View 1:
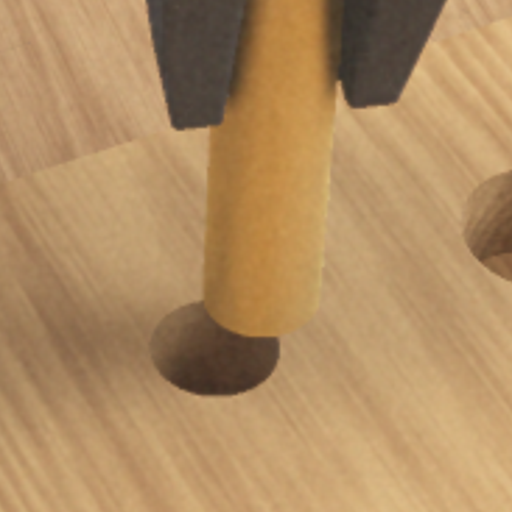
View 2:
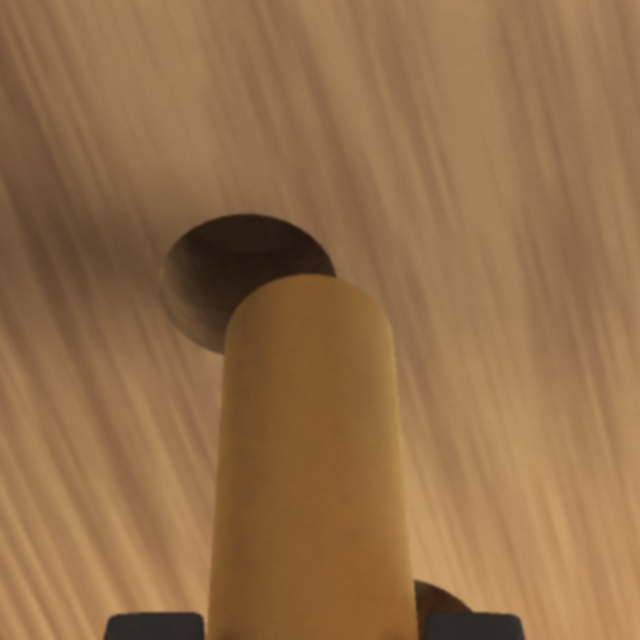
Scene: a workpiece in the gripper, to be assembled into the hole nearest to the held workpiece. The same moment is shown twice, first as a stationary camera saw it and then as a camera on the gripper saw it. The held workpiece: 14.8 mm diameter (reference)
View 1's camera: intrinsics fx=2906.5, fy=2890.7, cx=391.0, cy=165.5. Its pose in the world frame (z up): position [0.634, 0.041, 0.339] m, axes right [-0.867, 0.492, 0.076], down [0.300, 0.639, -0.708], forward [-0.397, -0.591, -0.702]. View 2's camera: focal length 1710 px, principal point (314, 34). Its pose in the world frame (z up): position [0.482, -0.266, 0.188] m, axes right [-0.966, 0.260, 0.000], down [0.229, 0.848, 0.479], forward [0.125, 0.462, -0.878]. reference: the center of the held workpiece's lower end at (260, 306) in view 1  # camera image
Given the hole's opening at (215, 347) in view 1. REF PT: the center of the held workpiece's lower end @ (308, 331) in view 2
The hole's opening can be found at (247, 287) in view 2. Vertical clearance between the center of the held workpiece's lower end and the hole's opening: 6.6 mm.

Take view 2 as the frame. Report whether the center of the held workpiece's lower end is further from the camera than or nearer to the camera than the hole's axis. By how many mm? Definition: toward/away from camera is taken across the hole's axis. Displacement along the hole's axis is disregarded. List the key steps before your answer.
View 2: tip at (308, 331), hole at (247, 287)
View 1: tip at (260, 306), hole at (215, 347)
Let g be the gap along the axis, d the offset away from view 2's camera, and s the offset to the right in view 2
s ≈ 5.6 mm
In view 2 it looks 3.5 mm out along the axis: 0.6 g + 0.8 d - 0.02 s = 3.5
In view 1 it looks 5.5 mm out along the axis: 0.66 g - 0.73 d + 0.16 s = 5.5
Solving: g = 6.5 mm, d = -0.4 mm
Answer: Nearer, 0.4 mm

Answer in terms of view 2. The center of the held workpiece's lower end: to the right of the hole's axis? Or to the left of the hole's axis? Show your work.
Tip at (308, 331), hole at (247, 287)
Gap along the axis ≈ 6.6 mm
Pushed straight in, it lands at (309, 286)
Its miss has a component of 61.0 px to the right
Scale that way ≈ 10.8 px/mm
Offset = 61.0 / 10.8 = 5.6 mm
Answer: Right

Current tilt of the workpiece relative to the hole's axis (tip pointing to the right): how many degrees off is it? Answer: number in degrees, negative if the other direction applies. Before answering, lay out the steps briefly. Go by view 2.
Tip at (308, 331)
30 mm back along its center line: (311, 574)
If it were straight, that would be at (307, 587)
The difference has a component of 3.3 px to the right
At about 13.58 px/mm, that's 3.3 / 13.58 = 0.2 mm
Its tail end leans asin(0.2 / 30) = 0° that way
Answer: 0

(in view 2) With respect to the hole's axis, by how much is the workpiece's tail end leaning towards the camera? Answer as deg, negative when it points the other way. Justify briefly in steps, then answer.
If it were straight, the workpiece would be seen about 38° from end-on
It's seen about 36° from end-on
Its tail end leans 38 - 36 = 2° nearer to the camera, so its tip points further from the camera
Answer: 2
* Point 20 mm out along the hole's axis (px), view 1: (220, 240)
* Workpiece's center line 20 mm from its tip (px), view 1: (267, 191)
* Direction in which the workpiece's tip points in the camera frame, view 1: [-0.07, 0.74, 0.67]
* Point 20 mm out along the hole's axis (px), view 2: (239, 435)
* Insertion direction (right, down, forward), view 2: [0.00, -0.48, 0.88]
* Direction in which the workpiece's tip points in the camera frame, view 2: [-0.01, -0.44, 0.90]
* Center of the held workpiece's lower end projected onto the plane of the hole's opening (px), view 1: (258, 340)

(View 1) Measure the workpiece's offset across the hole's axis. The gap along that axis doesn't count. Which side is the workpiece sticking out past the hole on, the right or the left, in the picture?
right

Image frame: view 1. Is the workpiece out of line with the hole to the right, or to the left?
right
